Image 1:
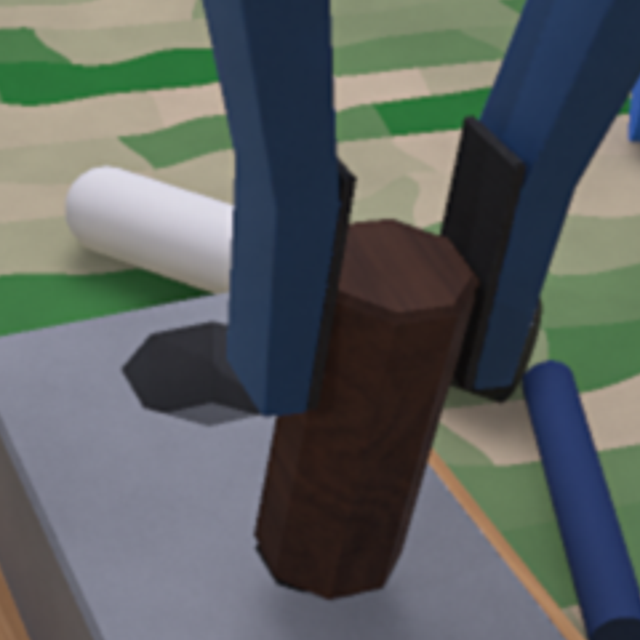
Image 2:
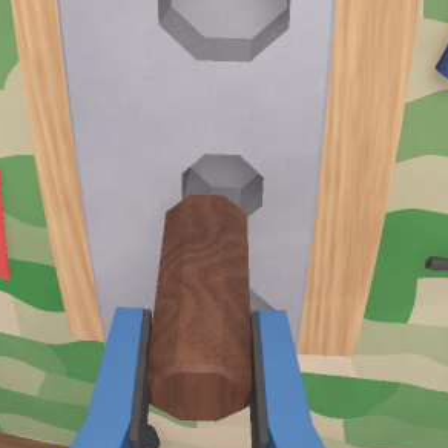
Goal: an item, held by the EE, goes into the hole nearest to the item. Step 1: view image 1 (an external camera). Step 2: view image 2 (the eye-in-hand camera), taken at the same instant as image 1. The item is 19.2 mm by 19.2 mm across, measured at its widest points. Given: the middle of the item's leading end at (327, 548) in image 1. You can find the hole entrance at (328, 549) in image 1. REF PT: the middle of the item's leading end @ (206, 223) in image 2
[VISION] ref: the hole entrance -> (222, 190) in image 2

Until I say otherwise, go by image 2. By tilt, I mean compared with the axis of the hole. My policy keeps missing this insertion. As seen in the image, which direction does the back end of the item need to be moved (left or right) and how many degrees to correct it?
Left, 4 degrees

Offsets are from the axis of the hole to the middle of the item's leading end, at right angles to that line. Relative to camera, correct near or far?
Near

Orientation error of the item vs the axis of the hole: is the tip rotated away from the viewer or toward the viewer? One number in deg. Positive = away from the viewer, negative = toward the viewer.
-6

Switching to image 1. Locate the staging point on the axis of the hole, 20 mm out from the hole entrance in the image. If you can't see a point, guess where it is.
(337, 440)

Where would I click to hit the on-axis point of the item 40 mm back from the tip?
(380, 322)

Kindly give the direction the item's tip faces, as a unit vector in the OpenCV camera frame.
[-0.15, 0.72, 0.67]

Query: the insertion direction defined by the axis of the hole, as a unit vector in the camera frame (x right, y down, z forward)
[-0.04, 0.78, 0.62]

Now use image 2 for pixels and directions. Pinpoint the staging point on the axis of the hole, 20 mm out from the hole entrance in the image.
(215, 238)

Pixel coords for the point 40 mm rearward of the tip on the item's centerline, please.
(200, 359)

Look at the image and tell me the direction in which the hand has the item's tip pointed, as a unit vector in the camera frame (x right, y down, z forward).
[0.03, -0.69, 0.73]

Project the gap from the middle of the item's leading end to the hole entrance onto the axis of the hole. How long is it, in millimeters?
6.2 mm

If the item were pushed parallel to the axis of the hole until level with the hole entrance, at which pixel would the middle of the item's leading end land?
(208, 209)

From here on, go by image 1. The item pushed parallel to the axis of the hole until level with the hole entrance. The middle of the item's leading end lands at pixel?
(324, 581)
